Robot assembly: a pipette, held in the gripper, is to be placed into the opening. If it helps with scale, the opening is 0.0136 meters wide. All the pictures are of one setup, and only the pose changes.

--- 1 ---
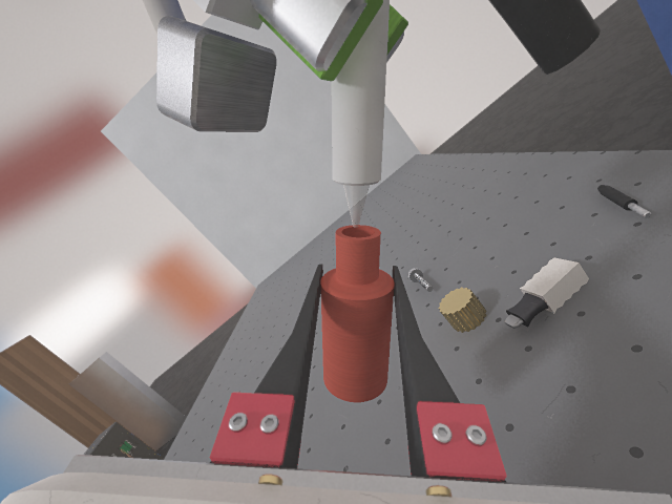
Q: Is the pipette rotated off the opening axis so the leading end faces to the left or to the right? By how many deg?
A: 0°
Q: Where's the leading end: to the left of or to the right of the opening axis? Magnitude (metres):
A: Left, 0.001 m
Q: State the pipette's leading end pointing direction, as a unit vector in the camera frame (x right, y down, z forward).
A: [0.01, 0.92, 0.39]
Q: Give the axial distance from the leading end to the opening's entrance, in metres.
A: 0.001 m

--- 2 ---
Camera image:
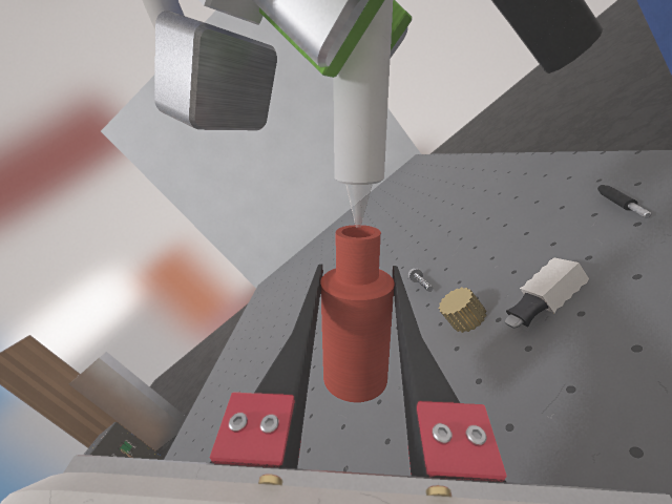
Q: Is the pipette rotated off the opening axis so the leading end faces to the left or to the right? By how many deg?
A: 0°
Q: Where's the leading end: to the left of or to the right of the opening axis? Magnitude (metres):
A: 0.000 m
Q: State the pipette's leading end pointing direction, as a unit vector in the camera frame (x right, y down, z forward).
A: [0.01, 0.92, 0.39]
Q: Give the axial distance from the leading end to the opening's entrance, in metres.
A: 0.002 m

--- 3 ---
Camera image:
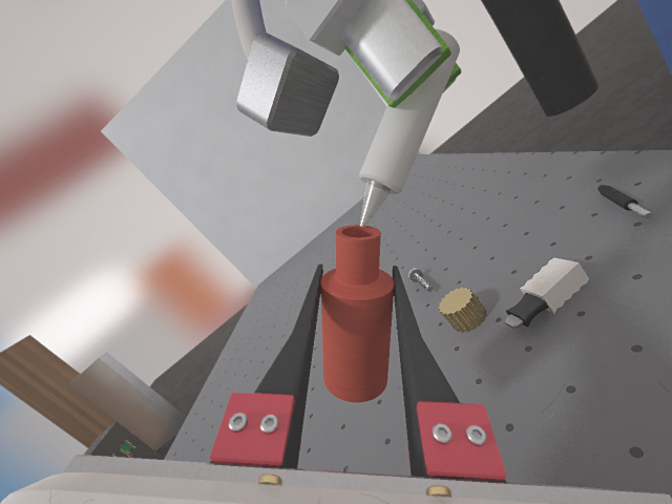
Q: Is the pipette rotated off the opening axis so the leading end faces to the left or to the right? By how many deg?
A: Left, 21°
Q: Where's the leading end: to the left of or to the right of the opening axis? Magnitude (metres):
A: Right, 0.002 m
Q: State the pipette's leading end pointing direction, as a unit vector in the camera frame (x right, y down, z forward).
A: [-0.38, 0.92, 0.04]
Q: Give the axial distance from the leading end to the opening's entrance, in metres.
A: 0.001 m

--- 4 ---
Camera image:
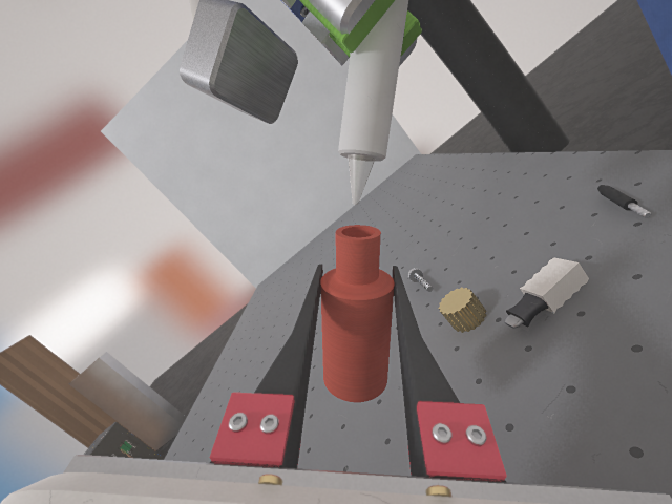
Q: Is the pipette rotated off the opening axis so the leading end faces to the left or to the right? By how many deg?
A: Left, 7°
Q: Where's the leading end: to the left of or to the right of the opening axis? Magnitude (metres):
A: Left, 0.001 m
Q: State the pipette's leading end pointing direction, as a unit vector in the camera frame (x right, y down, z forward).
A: [-0.13, 0.98, 0.14]
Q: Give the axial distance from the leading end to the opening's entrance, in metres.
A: 0.011 m

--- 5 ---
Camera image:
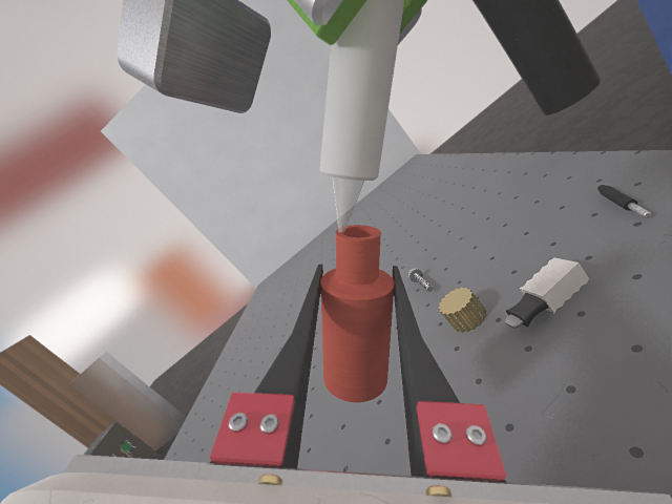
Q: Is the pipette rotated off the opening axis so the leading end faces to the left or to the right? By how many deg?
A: Left, 7°
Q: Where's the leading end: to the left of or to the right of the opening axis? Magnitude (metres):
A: Left, 0.006 m
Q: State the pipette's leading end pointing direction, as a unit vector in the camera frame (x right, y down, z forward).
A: [-0.11, 0.94, 0.33]
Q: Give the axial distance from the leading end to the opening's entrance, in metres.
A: 0.007 m

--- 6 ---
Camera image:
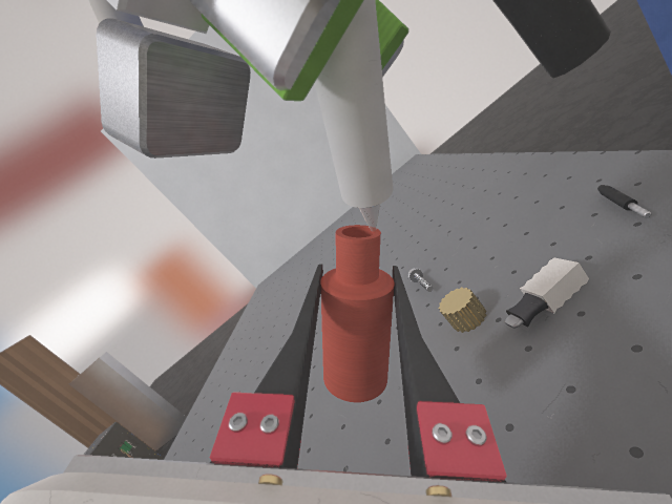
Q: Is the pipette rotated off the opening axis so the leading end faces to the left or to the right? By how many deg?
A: Right, 9°
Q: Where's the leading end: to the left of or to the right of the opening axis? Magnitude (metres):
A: Right, 0.006 m
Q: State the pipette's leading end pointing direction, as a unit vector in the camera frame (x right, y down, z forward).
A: [0.20, 0.68, 0.71]
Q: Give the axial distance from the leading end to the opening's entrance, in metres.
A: 0.001 m

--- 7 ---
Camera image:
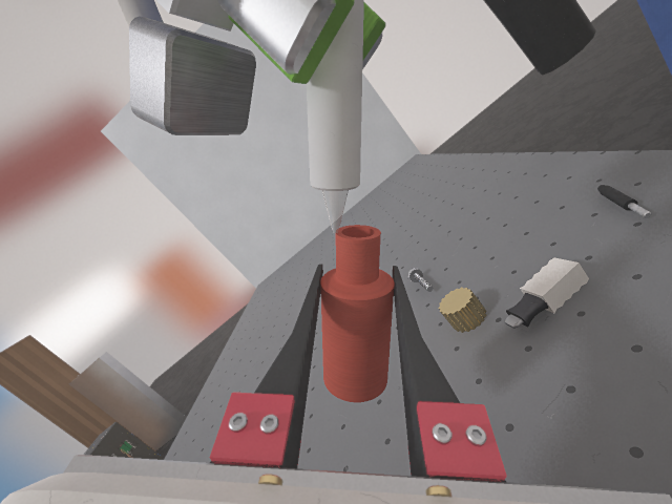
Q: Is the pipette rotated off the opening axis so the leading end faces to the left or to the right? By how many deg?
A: 0°
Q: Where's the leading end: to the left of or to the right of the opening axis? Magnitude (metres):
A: Left, 0.009 m
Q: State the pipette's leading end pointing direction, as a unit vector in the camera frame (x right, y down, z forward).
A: [0.01, 0.92, 0.39]
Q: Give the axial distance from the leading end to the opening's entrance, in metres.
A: 0.000 m

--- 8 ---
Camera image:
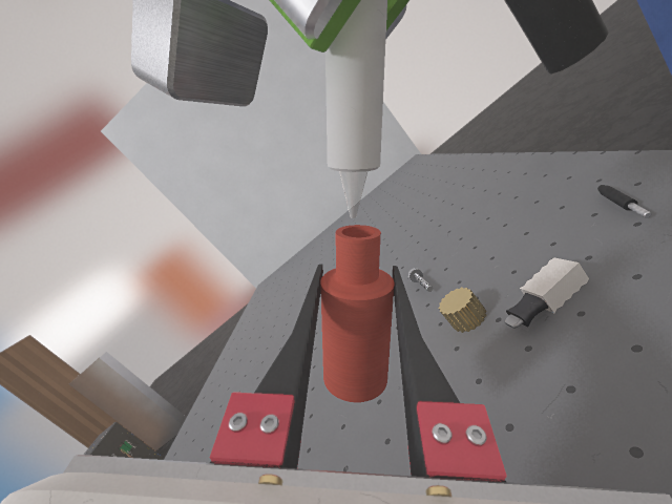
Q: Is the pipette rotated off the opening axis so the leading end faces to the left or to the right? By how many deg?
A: 0°
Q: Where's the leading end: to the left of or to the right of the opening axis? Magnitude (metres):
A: Left, 0.002 m
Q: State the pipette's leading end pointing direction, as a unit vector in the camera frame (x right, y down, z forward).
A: [0.01, 0.92, 0.39]
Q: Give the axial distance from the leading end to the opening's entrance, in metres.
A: 0.008 m
